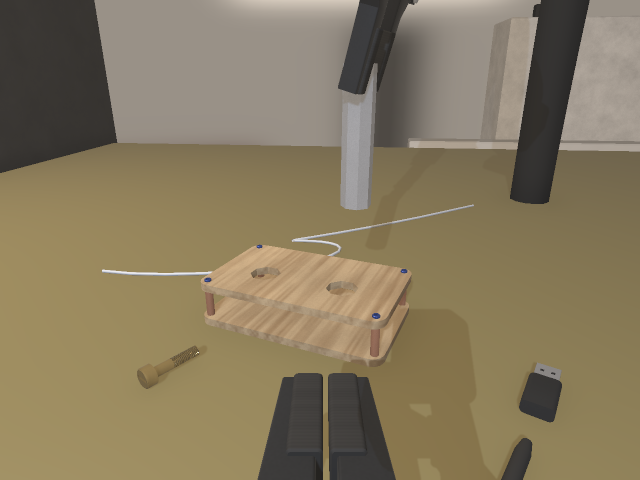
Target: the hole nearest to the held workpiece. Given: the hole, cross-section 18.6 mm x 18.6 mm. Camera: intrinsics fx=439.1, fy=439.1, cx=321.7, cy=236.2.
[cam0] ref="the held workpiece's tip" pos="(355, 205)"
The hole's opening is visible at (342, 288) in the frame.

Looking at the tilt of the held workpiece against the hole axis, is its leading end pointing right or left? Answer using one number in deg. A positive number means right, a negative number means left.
-0.4

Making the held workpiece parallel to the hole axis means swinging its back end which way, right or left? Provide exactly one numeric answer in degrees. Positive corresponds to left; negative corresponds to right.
0.4

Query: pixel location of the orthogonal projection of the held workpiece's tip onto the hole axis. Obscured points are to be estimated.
(343, 205)

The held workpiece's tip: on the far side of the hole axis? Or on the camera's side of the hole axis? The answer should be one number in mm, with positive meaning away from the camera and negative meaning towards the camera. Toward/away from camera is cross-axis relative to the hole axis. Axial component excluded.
1.8

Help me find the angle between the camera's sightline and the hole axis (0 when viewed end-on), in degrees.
63.0°

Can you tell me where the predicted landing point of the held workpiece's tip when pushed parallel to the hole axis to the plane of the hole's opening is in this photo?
(353, 287)

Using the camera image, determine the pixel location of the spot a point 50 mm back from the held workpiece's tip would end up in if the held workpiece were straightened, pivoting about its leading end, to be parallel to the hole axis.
(357, 115)

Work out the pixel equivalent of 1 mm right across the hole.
1.6

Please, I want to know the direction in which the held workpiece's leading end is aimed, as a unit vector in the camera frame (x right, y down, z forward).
[0.00, 0.92, 0.39]

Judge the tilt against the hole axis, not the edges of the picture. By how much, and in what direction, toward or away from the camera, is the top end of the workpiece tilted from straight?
2.7° toward the camera

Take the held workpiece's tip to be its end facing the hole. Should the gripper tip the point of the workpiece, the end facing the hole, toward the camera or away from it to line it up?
Toward the camera

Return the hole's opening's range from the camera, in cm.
27.1 cm
